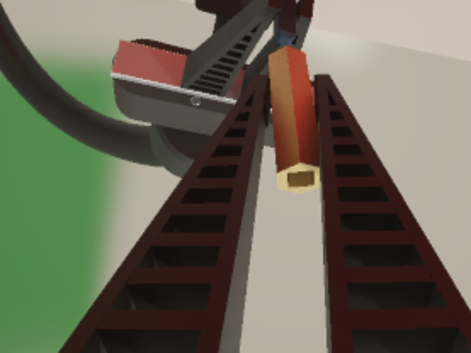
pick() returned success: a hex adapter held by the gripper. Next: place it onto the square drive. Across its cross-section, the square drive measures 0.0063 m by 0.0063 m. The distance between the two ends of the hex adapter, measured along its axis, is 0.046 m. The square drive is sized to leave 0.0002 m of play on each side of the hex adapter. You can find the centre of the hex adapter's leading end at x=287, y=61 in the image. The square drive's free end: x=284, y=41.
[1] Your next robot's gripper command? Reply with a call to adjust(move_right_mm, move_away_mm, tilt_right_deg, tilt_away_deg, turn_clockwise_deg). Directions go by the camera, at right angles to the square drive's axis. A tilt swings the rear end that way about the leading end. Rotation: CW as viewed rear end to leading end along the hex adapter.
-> adjust(-1.2, -0.6, -5, 10, 26)
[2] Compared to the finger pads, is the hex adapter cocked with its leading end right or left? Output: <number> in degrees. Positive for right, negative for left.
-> -6
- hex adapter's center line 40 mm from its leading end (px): x=298, y=160
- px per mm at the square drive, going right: 3.0
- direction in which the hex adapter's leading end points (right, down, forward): [-0.10, -0.71, 0.70]
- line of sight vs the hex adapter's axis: 40°
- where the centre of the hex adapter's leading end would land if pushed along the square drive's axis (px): x=287, y=42
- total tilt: 12°
